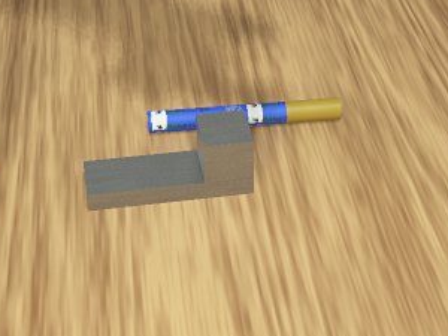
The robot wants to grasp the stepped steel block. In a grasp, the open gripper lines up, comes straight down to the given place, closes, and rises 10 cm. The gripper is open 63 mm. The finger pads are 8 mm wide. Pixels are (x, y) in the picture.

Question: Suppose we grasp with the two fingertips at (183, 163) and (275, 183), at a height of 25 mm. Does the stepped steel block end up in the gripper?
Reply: No
